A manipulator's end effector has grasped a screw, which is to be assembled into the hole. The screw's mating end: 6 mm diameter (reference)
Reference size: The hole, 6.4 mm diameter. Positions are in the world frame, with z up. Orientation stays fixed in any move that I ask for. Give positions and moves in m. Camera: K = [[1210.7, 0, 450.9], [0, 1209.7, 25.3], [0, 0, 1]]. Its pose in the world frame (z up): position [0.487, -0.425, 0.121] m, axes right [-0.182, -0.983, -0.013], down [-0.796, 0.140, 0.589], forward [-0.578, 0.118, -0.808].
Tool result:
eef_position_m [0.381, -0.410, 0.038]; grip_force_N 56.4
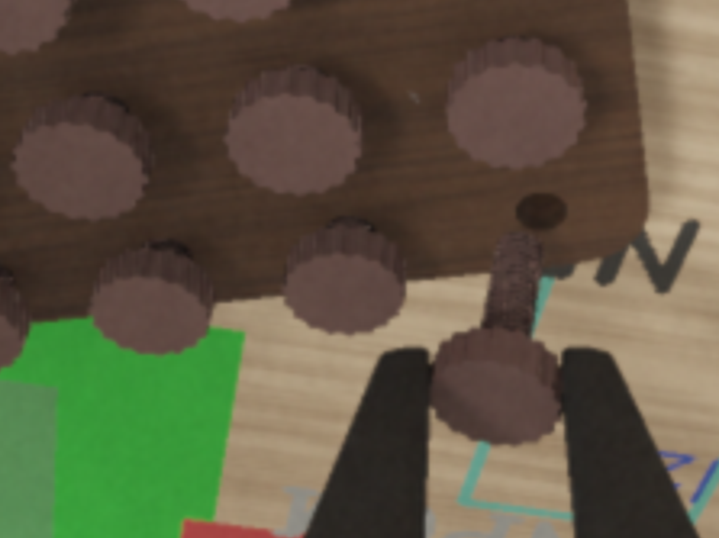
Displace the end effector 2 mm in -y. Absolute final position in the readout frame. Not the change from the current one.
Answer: [0.381, -0.412, 0.038]
